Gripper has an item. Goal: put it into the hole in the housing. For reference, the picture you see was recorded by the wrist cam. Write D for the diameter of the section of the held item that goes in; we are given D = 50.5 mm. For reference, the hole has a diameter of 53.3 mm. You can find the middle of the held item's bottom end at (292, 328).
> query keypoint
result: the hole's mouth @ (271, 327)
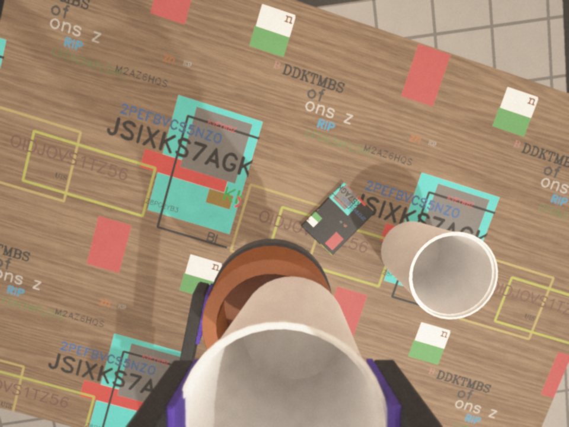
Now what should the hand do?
Tilt the item's back end 5° to the right and 5° further from the camera, pivoting on its tip. Move the item 10.3 mm to the left. Then slide it straight in.

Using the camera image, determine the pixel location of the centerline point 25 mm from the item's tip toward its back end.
(290, 349)

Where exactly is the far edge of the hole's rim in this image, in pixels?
(273, 378)

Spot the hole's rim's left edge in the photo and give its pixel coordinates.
(216, 330)

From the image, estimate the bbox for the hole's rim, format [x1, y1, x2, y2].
[216, 274, 325, 378]

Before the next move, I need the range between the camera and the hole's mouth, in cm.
19.6 cm

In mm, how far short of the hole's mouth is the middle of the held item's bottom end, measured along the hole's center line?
3.4 mm

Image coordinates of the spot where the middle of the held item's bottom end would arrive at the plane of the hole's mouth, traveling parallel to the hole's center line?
(292, 326)
